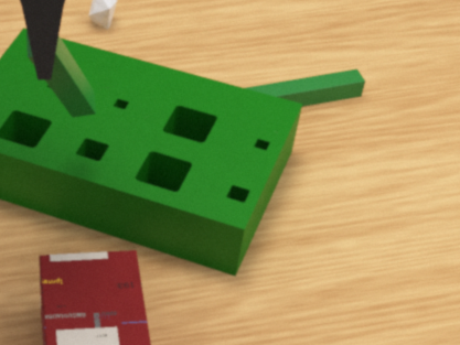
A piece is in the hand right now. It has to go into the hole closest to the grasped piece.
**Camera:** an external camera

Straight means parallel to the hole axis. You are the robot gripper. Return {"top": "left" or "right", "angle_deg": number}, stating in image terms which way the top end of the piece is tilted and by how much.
{"top": "left", "angle_deg": 13.9}

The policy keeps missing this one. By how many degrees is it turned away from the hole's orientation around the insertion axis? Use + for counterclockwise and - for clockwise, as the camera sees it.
23.6°

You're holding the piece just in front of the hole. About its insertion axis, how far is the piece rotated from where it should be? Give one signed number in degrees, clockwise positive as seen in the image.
-23.6°

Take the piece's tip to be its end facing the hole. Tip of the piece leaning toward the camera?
No

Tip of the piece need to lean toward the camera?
Yes

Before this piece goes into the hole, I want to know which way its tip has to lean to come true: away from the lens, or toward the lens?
Toward the lens

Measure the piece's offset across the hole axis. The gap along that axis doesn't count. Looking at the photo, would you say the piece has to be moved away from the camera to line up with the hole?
Yes

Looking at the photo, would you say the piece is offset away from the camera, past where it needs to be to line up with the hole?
No

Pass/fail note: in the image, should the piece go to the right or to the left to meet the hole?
To the right

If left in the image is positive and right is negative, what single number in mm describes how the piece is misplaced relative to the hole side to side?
+4.9 mm
